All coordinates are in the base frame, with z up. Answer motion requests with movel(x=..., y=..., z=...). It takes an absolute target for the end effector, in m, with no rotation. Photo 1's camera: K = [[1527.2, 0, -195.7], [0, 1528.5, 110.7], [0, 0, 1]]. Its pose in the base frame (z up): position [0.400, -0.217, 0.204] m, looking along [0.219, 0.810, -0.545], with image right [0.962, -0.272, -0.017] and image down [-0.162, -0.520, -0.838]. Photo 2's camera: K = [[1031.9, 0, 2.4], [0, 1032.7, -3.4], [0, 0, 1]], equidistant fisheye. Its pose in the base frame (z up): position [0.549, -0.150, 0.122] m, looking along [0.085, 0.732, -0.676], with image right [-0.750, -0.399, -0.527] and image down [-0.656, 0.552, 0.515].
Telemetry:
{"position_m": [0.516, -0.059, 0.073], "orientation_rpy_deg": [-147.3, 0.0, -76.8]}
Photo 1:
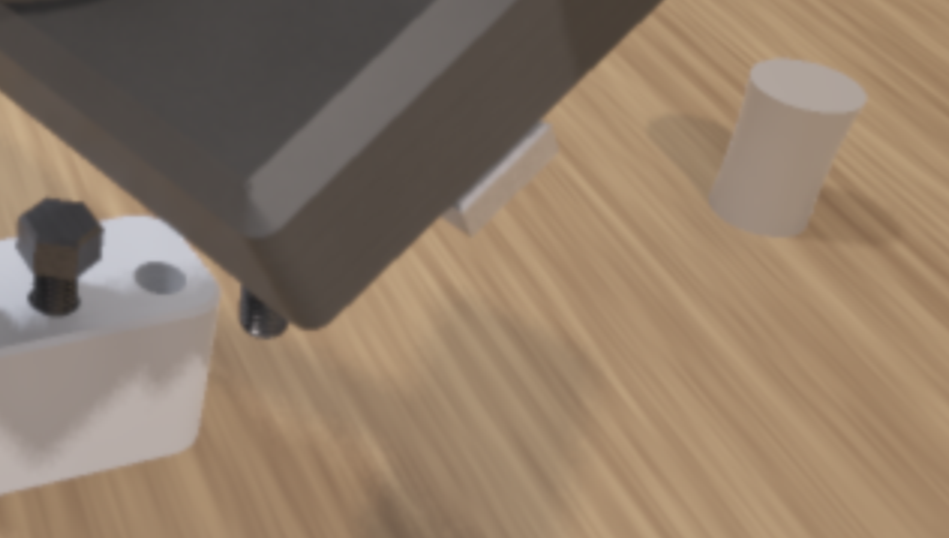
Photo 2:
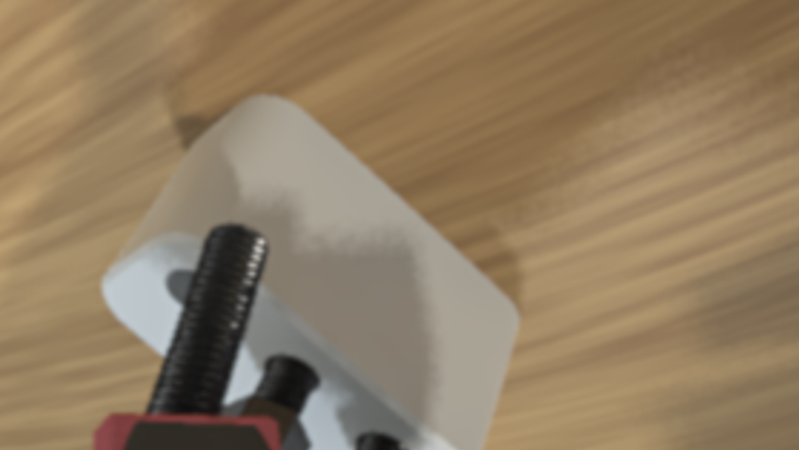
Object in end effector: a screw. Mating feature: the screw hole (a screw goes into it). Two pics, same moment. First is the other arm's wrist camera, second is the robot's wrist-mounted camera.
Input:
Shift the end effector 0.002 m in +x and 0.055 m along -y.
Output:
movel(x=0.518, y=-0.114, z=0.073)
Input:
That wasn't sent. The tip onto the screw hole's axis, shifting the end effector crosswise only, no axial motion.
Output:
movel(x=0.511, y=-0.036, z=0.073)
